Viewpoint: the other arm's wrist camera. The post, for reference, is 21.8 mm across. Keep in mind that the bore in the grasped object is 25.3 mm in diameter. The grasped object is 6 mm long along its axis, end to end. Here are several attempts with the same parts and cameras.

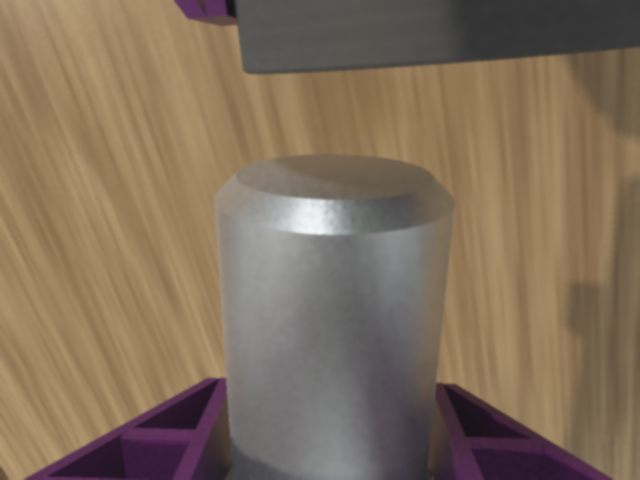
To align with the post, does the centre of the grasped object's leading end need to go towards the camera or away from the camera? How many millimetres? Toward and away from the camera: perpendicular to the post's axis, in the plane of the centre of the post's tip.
5 mm towards

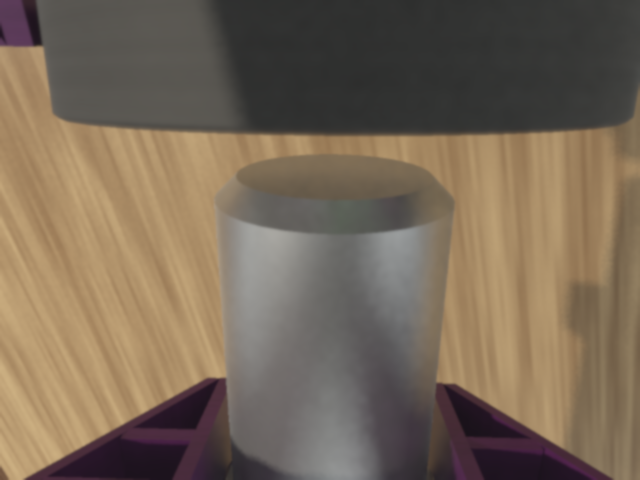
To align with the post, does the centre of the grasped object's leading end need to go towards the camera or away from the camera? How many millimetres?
7 mm away
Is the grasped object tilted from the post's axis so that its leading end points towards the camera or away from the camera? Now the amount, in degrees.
4 deg towards

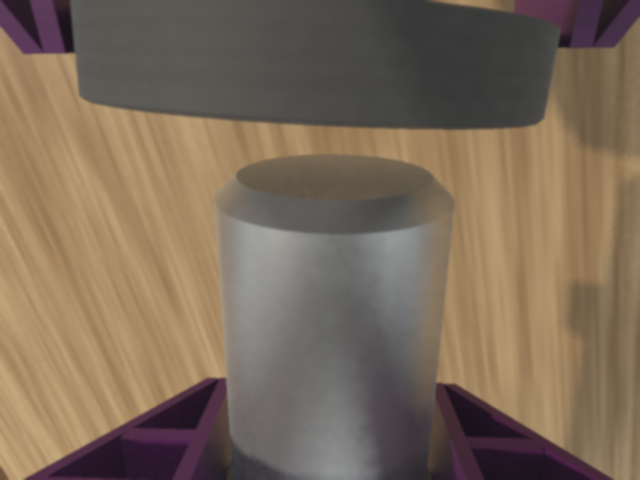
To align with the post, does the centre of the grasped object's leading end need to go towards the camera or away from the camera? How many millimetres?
0 mm
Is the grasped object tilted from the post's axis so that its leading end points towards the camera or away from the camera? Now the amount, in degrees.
3 deg towards

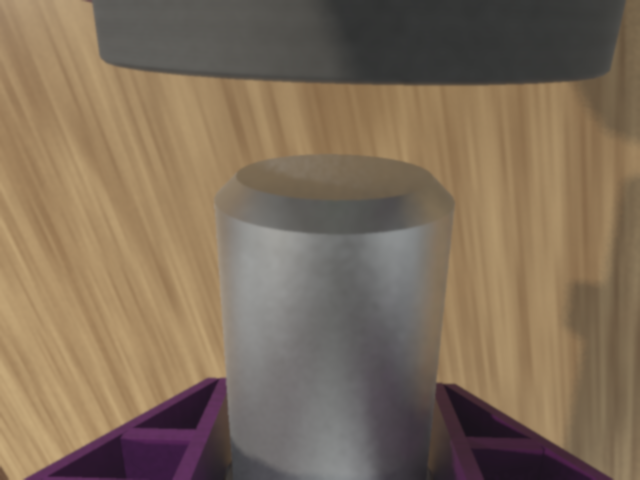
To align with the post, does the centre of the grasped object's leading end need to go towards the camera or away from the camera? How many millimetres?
2 mm away
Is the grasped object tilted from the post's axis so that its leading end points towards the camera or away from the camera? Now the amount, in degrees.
2 deg away

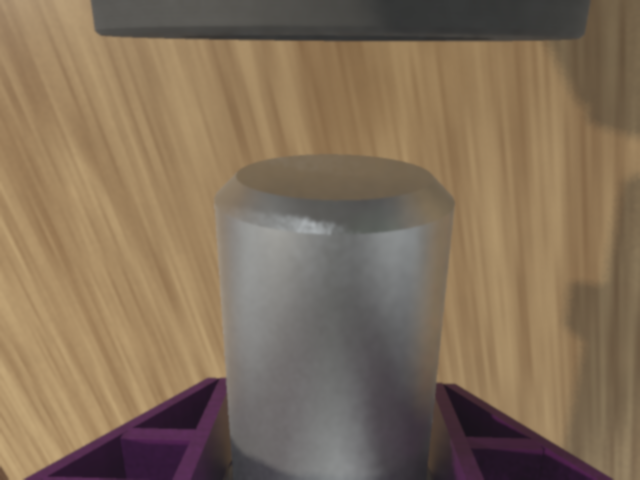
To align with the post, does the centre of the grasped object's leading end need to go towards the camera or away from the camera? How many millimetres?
0 mm
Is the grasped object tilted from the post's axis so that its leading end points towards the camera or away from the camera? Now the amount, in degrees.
0 deg

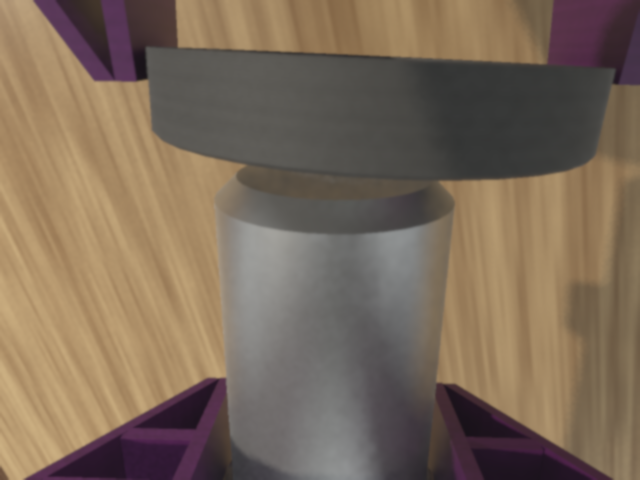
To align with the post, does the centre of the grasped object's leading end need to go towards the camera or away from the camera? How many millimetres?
1 mm towards
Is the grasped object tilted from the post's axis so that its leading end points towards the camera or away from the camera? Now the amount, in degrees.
0 deg

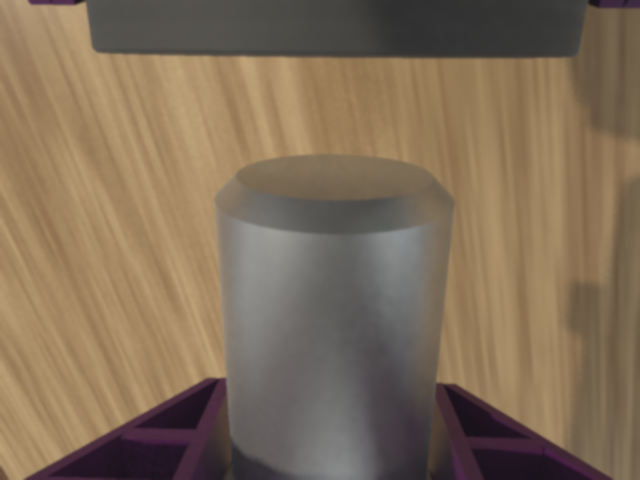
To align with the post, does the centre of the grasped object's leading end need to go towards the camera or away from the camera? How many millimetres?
0 mm
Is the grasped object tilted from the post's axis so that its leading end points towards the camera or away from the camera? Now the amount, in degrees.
0 deg

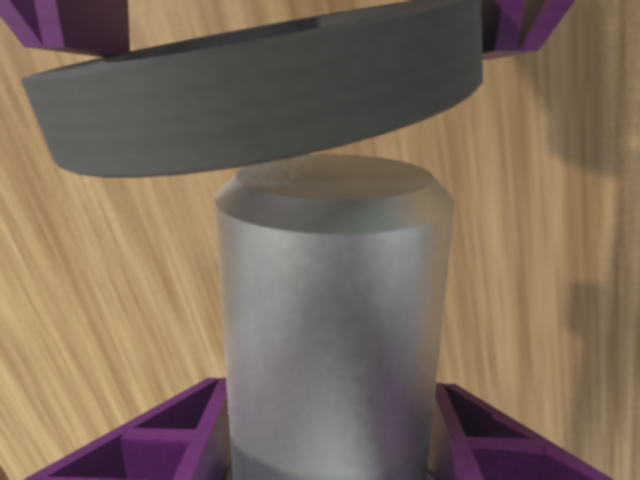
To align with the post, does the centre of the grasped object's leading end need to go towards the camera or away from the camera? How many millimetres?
2 mm towards
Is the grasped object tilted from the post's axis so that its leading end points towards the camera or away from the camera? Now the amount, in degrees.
4 deg away
